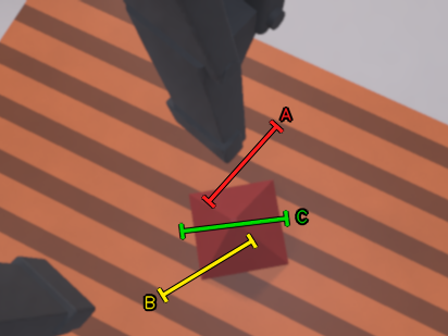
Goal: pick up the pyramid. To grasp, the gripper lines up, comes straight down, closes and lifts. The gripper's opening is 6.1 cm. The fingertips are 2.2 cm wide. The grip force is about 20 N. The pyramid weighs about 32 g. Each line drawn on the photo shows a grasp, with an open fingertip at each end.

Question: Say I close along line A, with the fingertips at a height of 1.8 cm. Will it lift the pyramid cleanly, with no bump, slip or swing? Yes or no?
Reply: No
